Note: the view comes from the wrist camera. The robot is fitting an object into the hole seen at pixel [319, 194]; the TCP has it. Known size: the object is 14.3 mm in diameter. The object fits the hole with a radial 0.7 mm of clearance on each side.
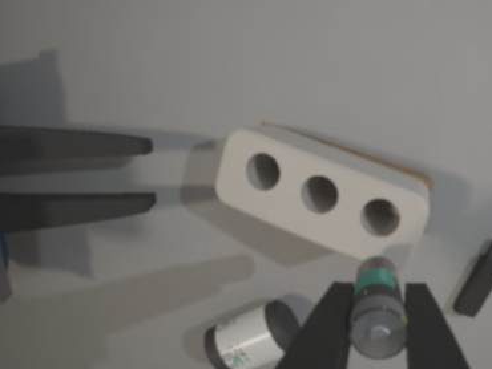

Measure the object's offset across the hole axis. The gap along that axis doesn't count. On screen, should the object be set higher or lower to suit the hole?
higher
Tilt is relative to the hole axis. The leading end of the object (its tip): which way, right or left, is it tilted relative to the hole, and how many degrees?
Left, 8°
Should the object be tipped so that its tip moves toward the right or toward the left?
Its tip should move toward the right.
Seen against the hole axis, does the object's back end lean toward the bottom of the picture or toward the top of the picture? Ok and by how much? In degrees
7° up
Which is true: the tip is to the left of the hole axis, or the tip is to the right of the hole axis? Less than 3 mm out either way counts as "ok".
Right
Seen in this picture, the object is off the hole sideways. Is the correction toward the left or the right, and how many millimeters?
Toward the left, 24.3 mm
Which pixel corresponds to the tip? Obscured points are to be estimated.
[376, 274]
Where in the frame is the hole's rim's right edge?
[338, 195]
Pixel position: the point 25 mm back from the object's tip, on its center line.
[377, 298]
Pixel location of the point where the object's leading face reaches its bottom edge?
[377, 293]
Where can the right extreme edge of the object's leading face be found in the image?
[396, 274]
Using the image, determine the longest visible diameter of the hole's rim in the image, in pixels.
40
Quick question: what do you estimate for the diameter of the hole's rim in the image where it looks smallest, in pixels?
37
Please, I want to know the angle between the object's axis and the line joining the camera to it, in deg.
17
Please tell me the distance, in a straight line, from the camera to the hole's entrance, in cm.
15.2 cm
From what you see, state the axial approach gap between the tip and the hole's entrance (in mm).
16.2
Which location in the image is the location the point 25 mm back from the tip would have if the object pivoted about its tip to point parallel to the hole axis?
[365, 307]
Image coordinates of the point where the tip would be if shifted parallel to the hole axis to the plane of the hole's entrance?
[382, 258]
